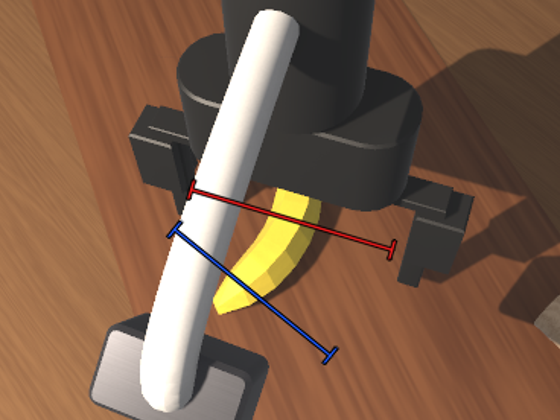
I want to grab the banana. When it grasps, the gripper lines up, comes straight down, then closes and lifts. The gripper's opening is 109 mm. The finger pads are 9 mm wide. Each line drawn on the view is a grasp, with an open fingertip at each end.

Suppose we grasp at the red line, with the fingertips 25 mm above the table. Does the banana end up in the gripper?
No.
